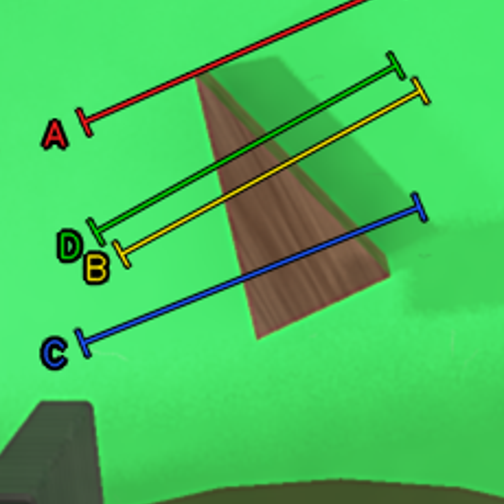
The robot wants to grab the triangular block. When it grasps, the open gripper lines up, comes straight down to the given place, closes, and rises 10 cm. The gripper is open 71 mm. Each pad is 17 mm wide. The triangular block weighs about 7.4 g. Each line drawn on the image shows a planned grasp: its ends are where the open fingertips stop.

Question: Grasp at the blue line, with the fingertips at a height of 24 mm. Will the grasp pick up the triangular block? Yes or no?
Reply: No
